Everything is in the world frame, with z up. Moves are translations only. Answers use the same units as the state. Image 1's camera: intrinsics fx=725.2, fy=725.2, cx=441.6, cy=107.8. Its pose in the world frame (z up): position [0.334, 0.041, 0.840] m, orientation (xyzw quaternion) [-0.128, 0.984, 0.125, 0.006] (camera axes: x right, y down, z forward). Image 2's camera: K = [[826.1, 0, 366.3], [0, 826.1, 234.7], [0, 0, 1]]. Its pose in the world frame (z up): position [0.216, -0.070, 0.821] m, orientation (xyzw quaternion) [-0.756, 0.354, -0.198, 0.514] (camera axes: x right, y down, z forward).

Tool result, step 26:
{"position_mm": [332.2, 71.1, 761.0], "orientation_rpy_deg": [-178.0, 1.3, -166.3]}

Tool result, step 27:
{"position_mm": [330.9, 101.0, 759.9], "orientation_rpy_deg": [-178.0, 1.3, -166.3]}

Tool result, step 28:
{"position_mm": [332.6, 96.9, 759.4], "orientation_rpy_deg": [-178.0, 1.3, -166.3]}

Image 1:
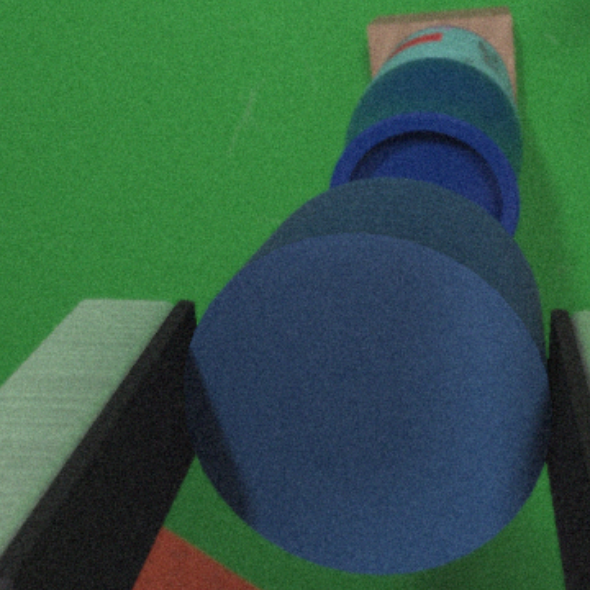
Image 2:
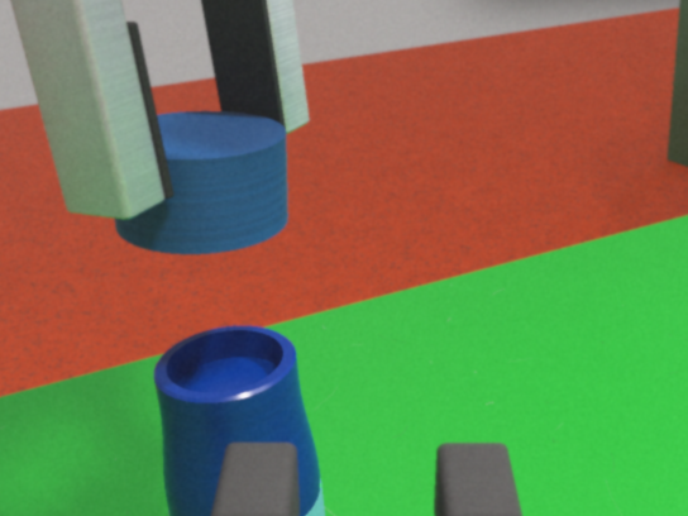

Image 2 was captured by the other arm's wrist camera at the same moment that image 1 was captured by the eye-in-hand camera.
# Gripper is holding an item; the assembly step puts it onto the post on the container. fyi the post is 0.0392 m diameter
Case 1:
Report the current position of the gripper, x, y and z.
[332.6, 96.9, 759.4]

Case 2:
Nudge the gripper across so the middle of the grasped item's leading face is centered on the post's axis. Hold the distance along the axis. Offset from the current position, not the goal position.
[-1.1, -1.8, 0.0]

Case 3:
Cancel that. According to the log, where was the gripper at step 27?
[330.9, 101.0, 759.9]
